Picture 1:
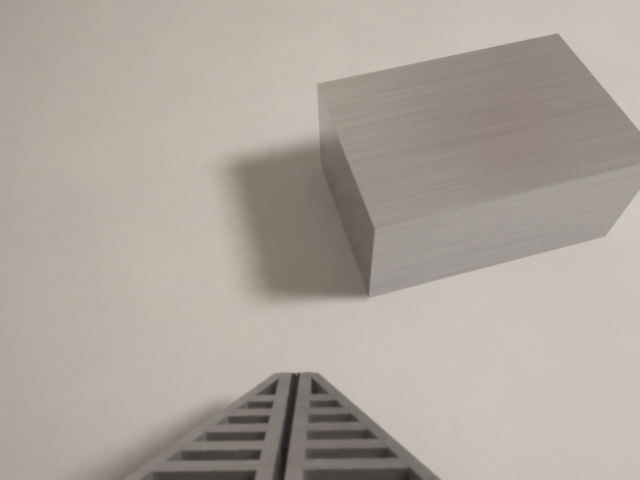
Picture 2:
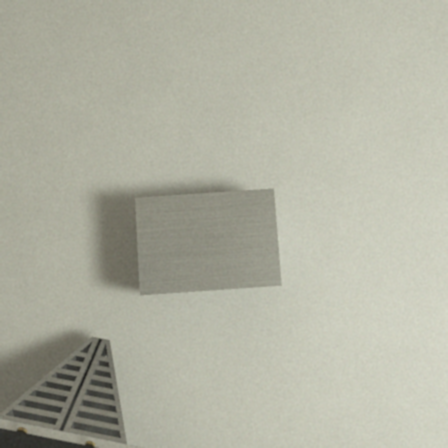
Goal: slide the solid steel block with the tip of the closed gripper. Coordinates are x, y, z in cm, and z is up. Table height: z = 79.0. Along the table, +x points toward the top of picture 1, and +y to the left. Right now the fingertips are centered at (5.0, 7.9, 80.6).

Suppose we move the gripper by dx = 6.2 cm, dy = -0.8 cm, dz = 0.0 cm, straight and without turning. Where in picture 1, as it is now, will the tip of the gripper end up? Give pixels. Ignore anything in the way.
(327, 196)

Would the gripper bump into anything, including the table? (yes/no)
yes

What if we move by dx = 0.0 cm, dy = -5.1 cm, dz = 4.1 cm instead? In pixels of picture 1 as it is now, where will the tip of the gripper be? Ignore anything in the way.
(557, 322)

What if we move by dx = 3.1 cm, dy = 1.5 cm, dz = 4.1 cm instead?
(218, 196)

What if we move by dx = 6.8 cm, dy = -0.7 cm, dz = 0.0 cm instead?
(323, 182)

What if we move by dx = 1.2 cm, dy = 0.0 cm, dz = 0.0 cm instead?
(298, 346)
